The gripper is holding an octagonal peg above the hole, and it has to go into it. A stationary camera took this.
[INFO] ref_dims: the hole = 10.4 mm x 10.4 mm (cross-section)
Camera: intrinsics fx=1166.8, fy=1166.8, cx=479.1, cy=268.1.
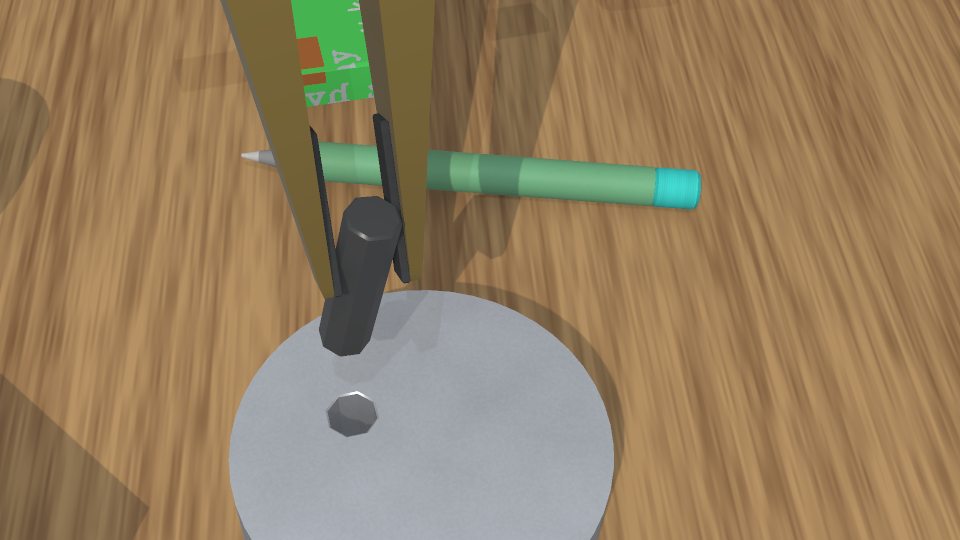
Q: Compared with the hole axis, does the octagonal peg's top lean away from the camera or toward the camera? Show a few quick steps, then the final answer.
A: Tip at (344, 336)
30 mm back along its center line: (364, 251)
If it were straight, that would be at (336, 245)
The difference has a component of 7.2 px toward the camera
At about 4.04 px/mm, that's 7.2 / 4.04 = 1.8 mm
Its top leans asin(1.8 / 30) = 3° that way, so its tip points away from the camera
Final answer: Toward
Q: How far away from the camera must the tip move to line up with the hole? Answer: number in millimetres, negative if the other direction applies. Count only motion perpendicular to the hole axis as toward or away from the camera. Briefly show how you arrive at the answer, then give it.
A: Tip at (344, 336), hole at (352, 413)
Gap along the axis ≈ 21.4 mm
Pushed straight in, it lands at (348, 391)
Its miss has a component of 22.9 px away from the camera
Scale that way ≈ 3.81 px/mm
Offset = 22.9 / 3.81 = 6.0 mm
Final answer: -6.0
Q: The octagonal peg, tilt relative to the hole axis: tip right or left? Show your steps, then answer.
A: Tip at (344, 336)
30 mm back along its center line: (364, 251)
If it were straight, that would be at (336, 245)
The difference has a component of 27.7 px right
At about 5.28 px/mm, that's 27.7 / 5.28 = 5.2 mm
Its top leans asin(5.2 / 30) = 10° that way, so its tip points left
Final answer: Left
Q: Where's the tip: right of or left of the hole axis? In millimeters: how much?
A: Left, 0.3 mm
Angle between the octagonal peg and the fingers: 38°
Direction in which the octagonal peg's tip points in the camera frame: [-0.22, 0.58, 0.78]
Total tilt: 11°
